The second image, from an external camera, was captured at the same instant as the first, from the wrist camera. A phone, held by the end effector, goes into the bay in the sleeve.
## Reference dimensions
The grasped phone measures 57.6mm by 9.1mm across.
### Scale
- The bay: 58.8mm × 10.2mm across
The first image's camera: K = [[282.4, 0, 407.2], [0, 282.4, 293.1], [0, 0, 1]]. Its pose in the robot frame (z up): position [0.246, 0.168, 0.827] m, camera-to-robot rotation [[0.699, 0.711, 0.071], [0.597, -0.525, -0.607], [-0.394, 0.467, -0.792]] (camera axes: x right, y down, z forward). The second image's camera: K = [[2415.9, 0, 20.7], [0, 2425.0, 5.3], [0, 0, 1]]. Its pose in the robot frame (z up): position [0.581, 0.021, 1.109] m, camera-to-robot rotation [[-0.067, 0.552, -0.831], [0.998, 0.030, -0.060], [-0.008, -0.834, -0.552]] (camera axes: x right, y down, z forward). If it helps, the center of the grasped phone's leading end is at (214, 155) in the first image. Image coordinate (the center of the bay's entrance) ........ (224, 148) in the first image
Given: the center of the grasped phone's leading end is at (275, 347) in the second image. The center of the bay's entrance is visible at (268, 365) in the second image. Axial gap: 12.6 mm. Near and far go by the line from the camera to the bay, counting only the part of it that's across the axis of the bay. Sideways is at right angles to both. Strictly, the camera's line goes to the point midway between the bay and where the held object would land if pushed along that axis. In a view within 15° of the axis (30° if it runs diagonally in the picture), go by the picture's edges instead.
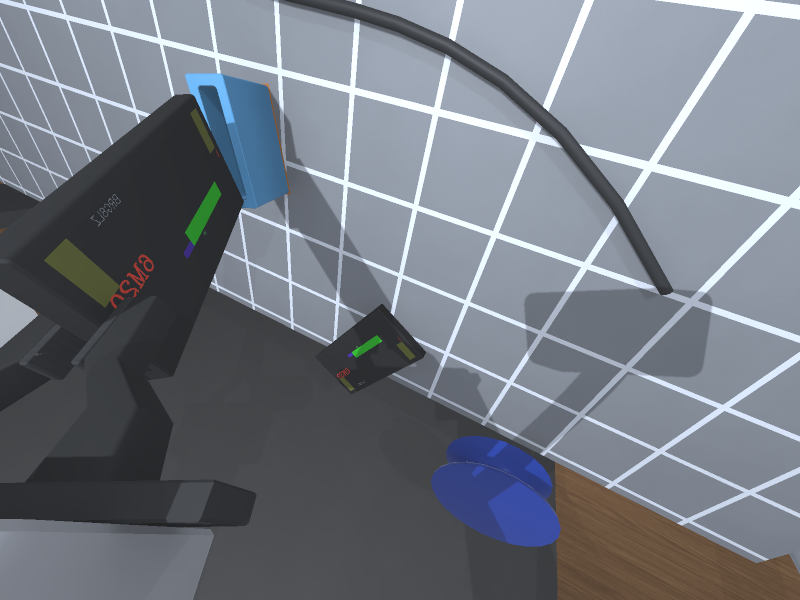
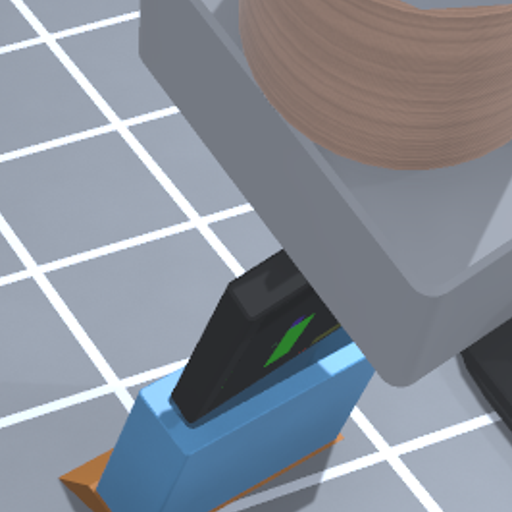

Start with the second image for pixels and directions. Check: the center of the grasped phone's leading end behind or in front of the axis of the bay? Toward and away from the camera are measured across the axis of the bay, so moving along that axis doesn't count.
In front
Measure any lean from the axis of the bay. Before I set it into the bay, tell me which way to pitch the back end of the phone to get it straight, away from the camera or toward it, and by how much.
Away from the camera by 22.3°
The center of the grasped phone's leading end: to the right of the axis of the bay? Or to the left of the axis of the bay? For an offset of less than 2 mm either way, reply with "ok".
ok
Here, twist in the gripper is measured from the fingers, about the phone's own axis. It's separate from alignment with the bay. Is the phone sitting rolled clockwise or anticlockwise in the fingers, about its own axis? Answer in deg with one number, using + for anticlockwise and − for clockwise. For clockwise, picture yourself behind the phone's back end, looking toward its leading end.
-0.7
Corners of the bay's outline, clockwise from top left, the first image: (197, 85), (215, 85), (247, 200), (231, 199)
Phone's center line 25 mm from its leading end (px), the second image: (290, 326)
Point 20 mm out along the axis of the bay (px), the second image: (290, 322)
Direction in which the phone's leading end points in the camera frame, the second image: [-0.04, 0.34, 0.94]
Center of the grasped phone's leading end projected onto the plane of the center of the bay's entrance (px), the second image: (262, 374)
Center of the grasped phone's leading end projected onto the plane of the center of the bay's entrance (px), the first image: (228, 154)
